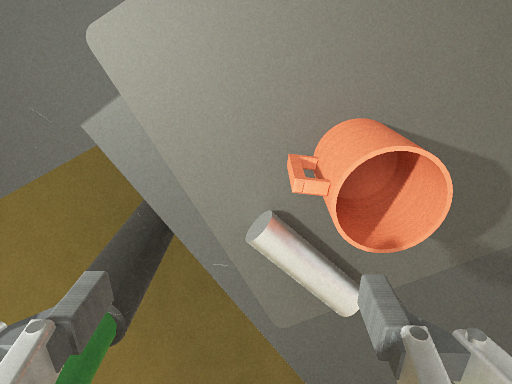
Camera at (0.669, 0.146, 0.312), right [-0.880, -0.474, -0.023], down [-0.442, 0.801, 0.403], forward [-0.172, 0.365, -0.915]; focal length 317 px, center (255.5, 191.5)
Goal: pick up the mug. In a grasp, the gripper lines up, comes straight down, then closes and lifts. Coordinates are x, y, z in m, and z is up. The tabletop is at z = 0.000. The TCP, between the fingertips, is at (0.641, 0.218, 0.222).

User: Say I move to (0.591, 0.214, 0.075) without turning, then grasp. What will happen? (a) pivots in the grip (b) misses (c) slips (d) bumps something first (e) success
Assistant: e

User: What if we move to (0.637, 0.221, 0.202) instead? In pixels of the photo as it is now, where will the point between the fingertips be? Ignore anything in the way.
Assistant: (244, 262)

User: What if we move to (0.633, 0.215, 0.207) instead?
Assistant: (259, 264)
